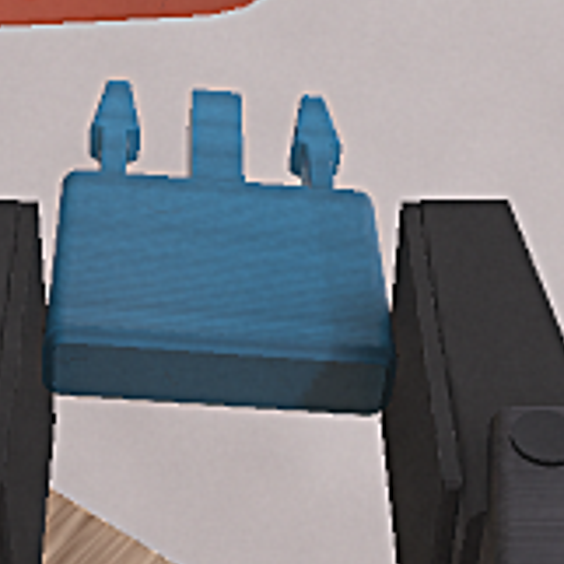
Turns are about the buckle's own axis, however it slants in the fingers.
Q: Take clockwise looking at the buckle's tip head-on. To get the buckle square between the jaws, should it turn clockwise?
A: Yes
